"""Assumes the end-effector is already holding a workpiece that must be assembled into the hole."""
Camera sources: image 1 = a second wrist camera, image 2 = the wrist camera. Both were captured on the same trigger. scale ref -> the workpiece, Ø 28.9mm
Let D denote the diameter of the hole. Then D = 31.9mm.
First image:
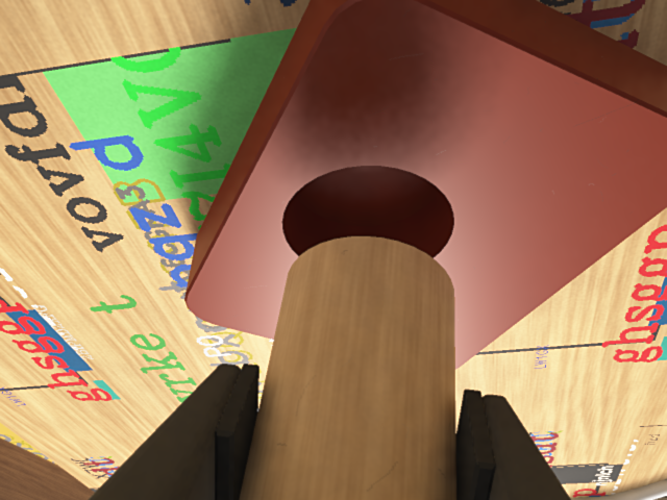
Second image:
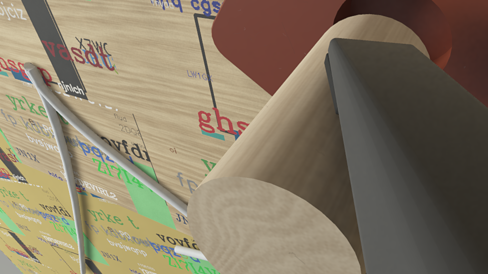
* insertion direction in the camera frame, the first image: [0.02, -0.78, 0.63]
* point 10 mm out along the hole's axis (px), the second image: (376, 60)
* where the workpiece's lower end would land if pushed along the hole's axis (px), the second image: (387, 41)
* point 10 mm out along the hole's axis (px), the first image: (368, 270)
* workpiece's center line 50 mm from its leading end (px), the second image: (294, 203)
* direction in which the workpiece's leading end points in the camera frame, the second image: [0.45, -0.56, 0.70]
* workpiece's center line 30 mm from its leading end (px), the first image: (352, 460)
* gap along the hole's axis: 15.1 mm
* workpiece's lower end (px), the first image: (369, 294)
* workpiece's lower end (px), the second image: (369, 70)
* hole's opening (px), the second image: (388, 41)
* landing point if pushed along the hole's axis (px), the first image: (367, 228)
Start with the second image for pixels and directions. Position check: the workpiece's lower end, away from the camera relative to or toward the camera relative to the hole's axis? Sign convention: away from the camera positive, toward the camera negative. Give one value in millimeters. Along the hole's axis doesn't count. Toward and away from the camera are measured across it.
0.0
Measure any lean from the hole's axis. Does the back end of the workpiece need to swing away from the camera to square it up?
Yes
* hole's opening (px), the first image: (367, 228)
